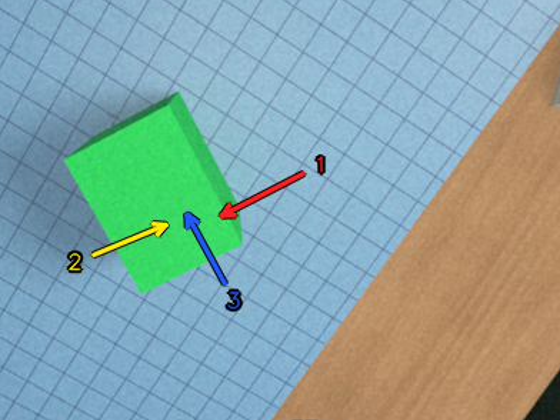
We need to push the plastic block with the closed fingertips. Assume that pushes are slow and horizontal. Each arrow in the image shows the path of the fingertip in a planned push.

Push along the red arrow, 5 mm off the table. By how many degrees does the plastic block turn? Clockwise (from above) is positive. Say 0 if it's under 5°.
26
